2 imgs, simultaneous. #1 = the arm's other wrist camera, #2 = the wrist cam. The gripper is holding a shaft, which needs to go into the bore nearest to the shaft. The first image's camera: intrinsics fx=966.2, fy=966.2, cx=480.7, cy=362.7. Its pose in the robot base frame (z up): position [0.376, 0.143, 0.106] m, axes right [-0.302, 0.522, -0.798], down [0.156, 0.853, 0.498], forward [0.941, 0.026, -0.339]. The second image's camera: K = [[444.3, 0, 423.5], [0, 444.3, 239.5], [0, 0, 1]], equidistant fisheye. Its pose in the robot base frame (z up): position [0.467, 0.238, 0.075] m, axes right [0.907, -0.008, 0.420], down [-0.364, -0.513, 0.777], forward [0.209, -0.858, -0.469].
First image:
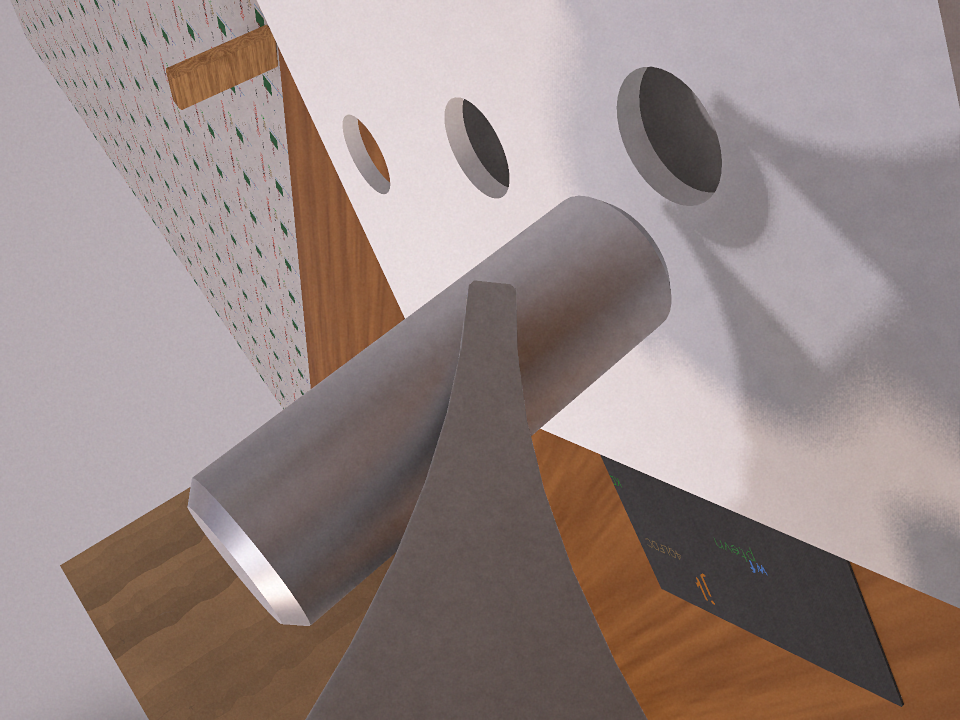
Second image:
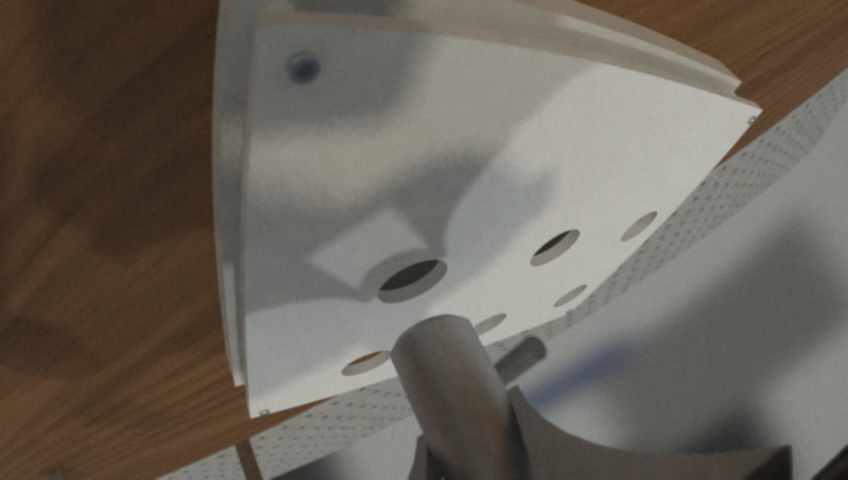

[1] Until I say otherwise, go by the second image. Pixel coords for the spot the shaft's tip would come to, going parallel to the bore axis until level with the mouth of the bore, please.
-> (396, 270)
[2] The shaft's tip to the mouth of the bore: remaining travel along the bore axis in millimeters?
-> 17.3 mm
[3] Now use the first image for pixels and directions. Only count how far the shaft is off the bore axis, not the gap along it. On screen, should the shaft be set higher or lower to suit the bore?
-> higher
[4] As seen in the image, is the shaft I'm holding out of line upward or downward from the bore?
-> downward
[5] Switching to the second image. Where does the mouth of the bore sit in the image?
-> (413, 282)
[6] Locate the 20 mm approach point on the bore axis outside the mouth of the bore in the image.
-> (447, 350)
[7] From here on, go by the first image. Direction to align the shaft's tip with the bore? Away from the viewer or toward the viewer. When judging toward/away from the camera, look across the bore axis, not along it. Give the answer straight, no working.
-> Away
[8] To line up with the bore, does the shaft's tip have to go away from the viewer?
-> Yes
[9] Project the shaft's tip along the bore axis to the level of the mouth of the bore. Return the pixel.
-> (721, 193)
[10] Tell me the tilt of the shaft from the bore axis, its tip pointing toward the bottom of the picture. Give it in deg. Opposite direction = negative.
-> -6
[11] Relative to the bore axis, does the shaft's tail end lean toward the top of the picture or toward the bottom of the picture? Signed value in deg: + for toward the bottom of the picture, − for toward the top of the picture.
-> 6
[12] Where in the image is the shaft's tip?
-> (621, 255)
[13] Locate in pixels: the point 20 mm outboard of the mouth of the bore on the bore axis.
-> (549, 205)
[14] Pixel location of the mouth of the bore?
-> (666, 138)
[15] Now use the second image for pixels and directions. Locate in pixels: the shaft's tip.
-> (427, 334)
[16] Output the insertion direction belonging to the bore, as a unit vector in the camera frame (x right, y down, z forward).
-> [-0.42, -0.78, 0.47]
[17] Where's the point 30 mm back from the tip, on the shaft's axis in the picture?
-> (487, 457)
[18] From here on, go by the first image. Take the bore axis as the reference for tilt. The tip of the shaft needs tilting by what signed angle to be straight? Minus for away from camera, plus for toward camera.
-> +2°
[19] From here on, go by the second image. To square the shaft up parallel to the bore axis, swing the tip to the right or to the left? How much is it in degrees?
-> Left, 1°
